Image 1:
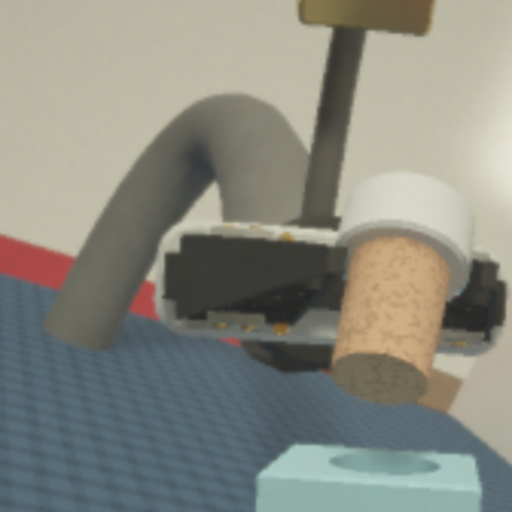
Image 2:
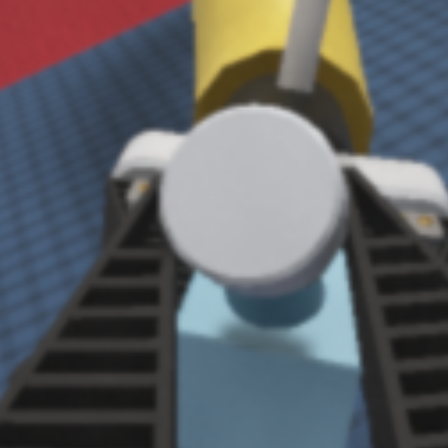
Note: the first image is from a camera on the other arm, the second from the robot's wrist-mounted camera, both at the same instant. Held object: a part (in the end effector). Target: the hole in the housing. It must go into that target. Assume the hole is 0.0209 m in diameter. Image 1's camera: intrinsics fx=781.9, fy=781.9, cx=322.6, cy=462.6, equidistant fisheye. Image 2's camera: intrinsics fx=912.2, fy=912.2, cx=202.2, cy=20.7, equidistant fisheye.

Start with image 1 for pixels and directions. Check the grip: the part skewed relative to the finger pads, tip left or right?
Left
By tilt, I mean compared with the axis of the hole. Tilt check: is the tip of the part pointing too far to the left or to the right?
left
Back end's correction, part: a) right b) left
b
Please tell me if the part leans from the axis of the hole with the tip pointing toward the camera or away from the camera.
Toward
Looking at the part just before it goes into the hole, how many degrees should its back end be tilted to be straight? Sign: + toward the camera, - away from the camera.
+35.0°
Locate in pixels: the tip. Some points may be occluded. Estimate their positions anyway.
(379, 379)
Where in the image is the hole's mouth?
(384, 463)
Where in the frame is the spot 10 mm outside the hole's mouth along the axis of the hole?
(387, 410)
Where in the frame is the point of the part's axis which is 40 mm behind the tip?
(409, 221)
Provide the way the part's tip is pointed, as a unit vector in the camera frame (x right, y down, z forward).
[-0.20, 0.90, -0.40]
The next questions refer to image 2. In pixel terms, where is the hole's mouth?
(275, 290)
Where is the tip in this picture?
(288, 243)
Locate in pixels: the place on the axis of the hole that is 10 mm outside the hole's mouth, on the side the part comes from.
(278, 257)
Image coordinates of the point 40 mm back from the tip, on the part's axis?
(249, 194)
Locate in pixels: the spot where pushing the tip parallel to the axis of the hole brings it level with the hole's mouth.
(283, 296)
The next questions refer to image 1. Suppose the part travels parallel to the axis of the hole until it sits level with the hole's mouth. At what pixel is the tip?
(375, 461)
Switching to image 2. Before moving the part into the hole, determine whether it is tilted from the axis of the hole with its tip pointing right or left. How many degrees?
Right, 9.5°
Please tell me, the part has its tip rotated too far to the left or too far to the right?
Too far to the right.
